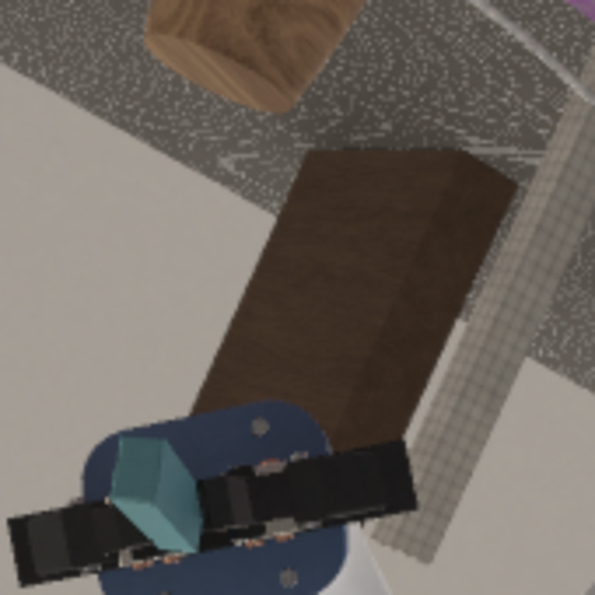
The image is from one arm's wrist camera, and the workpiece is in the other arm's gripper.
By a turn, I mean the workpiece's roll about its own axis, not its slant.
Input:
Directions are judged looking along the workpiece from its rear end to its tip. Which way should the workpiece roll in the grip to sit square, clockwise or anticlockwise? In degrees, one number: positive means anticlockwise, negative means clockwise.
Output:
-18.5
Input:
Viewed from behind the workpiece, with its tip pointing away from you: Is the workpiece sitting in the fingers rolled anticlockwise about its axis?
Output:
yes
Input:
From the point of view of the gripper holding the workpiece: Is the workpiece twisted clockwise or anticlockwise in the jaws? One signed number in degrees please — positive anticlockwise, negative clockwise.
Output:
+18.5
